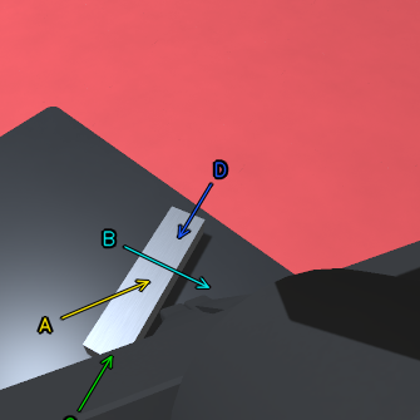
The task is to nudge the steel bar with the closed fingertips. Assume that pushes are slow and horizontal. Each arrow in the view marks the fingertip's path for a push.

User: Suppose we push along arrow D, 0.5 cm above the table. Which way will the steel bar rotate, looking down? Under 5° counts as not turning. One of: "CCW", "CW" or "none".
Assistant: none
